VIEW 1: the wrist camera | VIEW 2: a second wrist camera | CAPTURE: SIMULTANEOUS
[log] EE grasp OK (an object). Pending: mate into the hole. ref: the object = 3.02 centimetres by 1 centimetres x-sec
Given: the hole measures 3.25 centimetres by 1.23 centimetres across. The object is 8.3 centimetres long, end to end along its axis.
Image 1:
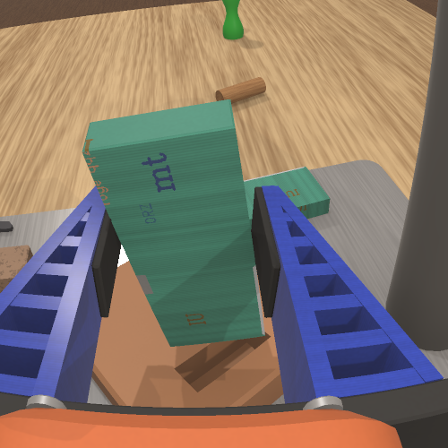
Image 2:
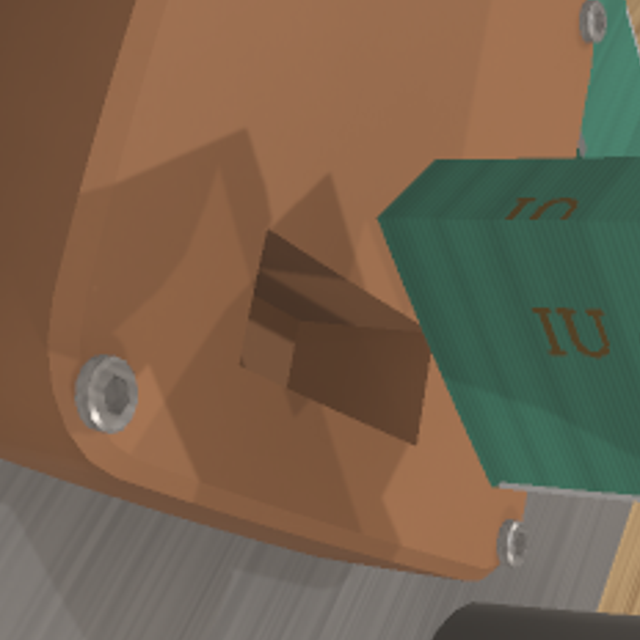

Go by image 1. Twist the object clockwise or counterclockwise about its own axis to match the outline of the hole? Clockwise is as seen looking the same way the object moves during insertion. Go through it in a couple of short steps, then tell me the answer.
Across its tip, its midline runs from (170, 334) to (263, 323)
Matched to the hole, that would run from (180, 358) to (250, 301)
So it's rolled about 38° clockwise
Final answer: Counterclockwise
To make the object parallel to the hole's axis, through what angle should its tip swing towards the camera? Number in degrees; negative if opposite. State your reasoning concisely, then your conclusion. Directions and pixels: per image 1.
Tip at (216, 329)
50 mm back along its center line: (187, 231)
If it were straight, that would be at (206, 216)
The difference has a component of 12.6 px towards the camera
At about 2.72 px/mm, that's 12.6 / 2.72 = 4.6 mm
Its back end leans asin(4.6 / 50) = 5° that way, so its tip points away from the camera
Final answer: 5
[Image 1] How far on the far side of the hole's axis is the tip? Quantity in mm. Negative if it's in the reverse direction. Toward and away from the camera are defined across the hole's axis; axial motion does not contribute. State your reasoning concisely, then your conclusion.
Image 1: tip at (216, 329), hole at (223, 353)
Image 2: tip at (458, 328), hole at (346, 348)
Let g be the gap along the axis, d the offset away from image 1's camera, and s the offset to the right in image 1
s ≈ -1.6 mm
In image 1 it looks 8.1 mm out along the axis: 0.52 g + 0.85 d + 0.01 s = 8.1
In image 2 it looks 10.2 mm out along the axis: 0.84 g + 0.41 d + 0.35 s = 10.2
Solving: g = 11.6 mm, d = 2.4 mm
Final answer: 2.4
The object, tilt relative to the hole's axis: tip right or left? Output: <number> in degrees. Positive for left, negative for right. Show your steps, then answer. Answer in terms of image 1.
Tip at (216, 329)
50 mm back along its center line: (187, 231)
If it were straight, that would be at (206, 216)
The difference has a component of 19.6 px left
At about 4.07 px/mm, that's 19.6 / 4.07 = 4.8 mm
Its back end leans asin(4.8 / 50) = 6° that way, so its tip points right
Final answer: -6
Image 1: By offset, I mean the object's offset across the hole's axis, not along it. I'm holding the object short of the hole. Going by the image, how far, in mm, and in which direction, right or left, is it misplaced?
1.6 mm, left
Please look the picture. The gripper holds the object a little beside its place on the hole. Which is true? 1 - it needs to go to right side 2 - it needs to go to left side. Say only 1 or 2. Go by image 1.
1
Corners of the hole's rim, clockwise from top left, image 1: (174, 368), (246, 316), (271, 336), (197, 392)
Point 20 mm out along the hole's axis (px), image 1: (221, 320)
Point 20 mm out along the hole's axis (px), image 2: (534, 365)
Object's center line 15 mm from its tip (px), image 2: (597, 335)
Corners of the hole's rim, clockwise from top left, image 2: (267, 228), (434, 333), (416, 446), (238, 365)
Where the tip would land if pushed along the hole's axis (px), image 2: (353, 319)
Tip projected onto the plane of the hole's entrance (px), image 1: (218, 347)
